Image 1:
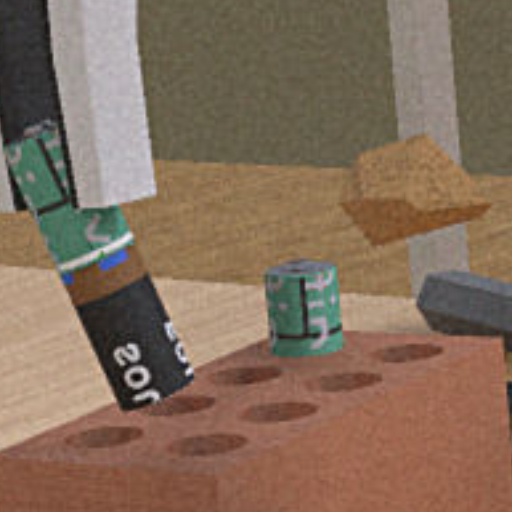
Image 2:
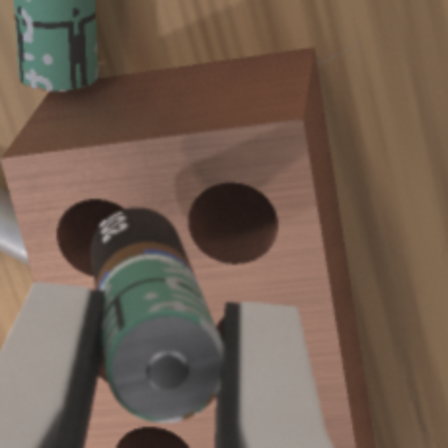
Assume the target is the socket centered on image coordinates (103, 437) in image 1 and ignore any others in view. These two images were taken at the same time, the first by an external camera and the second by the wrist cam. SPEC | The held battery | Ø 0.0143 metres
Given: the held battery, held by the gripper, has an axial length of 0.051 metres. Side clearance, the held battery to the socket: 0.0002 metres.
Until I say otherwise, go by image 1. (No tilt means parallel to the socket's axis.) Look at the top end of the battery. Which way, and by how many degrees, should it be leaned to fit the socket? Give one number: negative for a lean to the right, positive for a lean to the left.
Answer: -18°

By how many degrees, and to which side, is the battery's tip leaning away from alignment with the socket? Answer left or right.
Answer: 18 degrees, right

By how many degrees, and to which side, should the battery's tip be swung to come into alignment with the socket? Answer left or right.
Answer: 18 degrees, left

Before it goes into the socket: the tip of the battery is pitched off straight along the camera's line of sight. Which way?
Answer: Toward the lens

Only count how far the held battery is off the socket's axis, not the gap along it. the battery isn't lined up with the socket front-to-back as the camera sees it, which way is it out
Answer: forward, toward the camera

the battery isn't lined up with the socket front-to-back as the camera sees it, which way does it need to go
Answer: back, away from the camera

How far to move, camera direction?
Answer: 10 mm away from the camera.

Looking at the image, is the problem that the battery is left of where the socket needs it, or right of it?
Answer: It's right of it.
